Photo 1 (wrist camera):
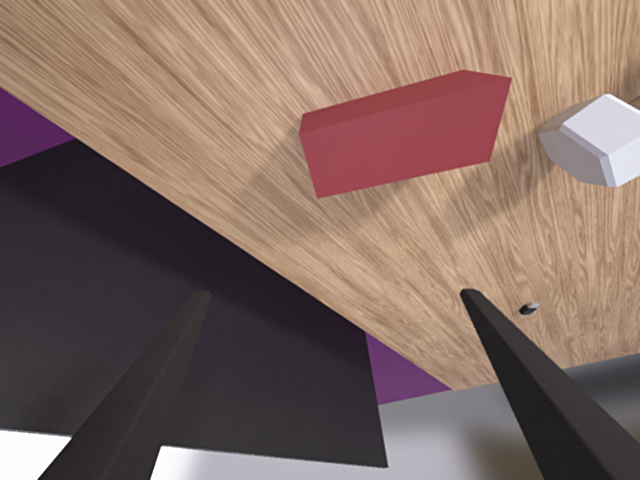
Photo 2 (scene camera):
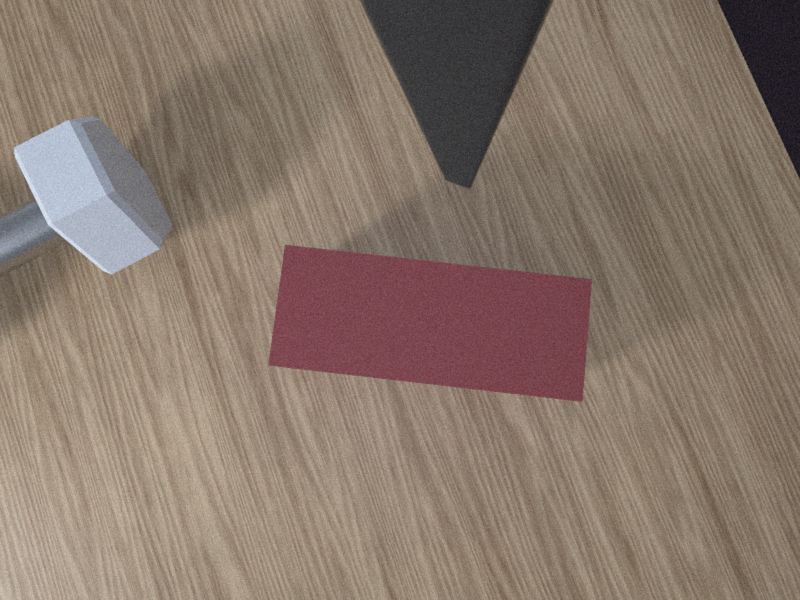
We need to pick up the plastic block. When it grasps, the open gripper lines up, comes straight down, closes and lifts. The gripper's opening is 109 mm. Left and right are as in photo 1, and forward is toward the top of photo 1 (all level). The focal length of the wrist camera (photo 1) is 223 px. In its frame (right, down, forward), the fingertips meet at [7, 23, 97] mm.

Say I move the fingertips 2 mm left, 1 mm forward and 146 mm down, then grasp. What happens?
A finger hits the plastic block on the way in.

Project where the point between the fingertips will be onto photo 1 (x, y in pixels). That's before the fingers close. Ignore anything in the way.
[323, 159]

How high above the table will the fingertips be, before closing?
14 mm

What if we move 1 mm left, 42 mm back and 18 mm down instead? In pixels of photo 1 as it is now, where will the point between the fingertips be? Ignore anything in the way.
[330, 308]

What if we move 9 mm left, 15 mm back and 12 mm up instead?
[315, 336]

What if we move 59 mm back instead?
[331, 350]

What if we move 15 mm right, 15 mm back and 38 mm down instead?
[356, 254]

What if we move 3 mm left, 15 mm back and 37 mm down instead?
[325, 257]

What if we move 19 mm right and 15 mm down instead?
[372, 265]

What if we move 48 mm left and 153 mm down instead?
[274, 158]

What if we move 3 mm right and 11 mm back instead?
[341, 306]
